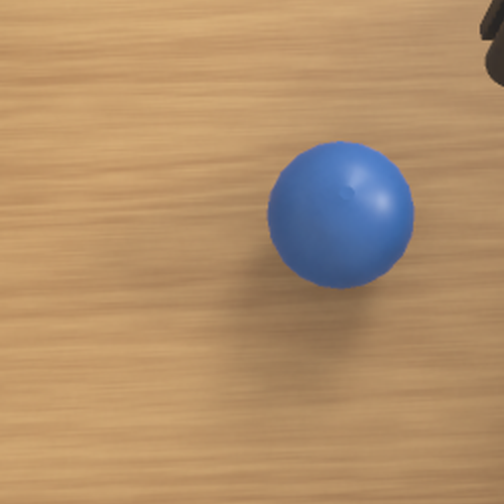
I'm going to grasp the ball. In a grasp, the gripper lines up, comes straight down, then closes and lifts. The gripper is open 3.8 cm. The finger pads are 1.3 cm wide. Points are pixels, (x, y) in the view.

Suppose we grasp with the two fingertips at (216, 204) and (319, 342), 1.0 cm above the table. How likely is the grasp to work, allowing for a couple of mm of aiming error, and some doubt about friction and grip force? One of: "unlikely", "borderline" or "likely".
unlikely
